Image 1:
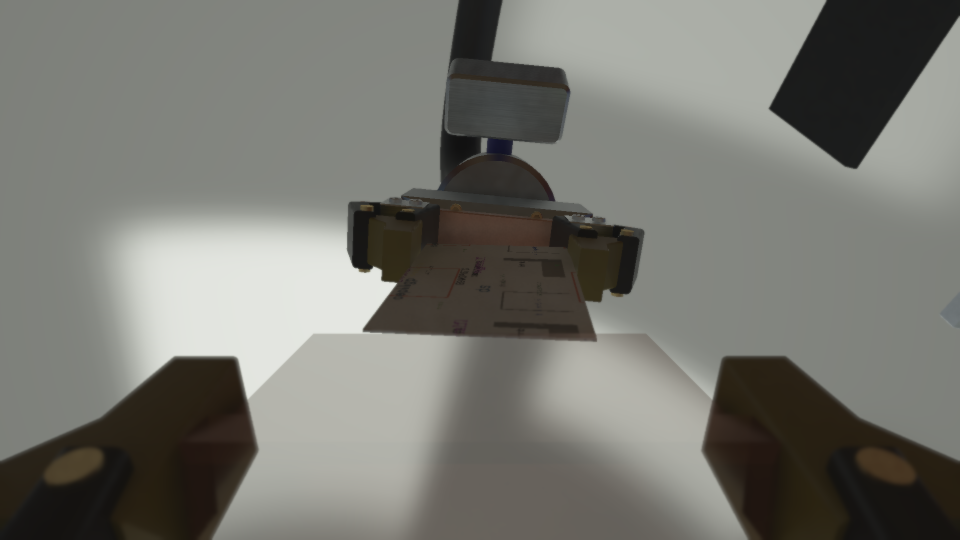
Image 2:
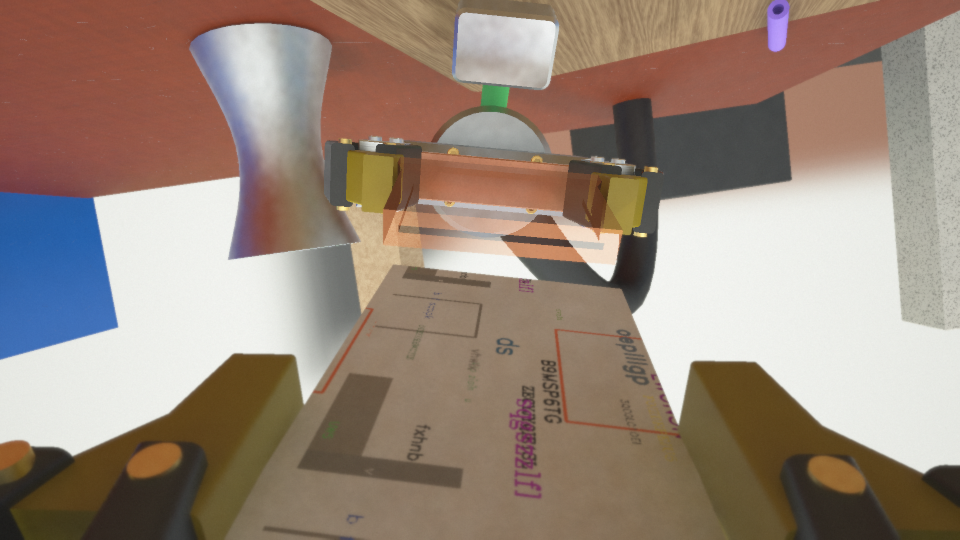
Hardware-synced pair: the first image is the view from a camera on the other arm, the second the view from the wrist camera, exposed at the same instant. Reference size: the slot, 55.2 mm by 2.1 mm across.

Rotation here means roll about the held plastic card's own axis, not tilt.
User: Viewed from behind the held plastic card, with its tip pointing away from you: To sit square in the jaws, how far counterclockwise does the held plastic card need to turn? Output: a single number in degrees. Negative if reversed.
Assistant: 5
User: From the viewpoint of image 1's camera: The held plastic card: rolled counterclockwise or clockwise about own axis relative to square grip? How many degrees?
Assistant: 5 degrees counterclockwise
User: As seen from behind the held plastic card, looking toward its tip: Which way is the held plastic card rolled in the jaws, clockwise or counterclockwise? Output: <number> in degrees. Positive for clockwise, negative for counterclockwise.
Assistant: 5
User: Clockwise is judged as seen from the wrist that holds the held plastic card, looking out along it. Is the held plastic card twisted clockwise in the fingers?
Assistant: Yes
